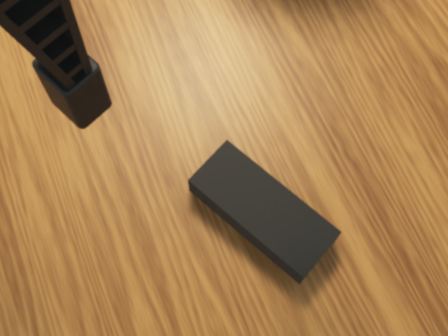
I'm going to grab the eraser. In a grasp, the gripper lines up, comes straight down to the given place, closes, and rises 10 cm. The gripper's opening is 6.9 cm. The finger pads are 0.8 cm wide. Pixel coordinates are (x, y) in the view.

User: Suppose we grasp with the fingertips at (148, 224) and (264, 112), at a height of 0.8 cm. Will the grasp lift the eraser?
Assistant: Yes.
